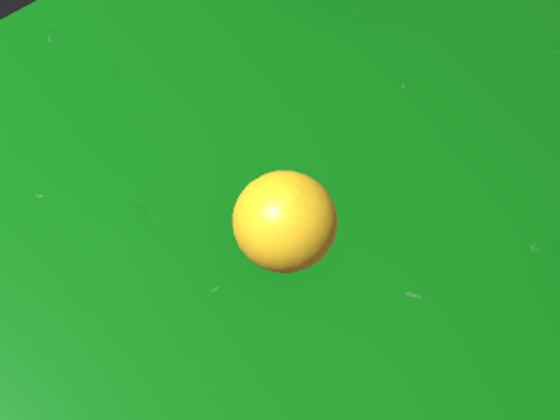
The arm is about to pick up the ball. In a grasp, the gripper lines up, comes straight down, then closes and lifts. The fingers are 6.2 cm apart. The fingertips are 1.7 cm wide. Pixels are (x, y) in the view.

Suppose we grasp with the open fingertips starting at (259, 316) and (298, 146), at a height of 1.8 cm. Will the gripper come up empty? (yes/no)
no
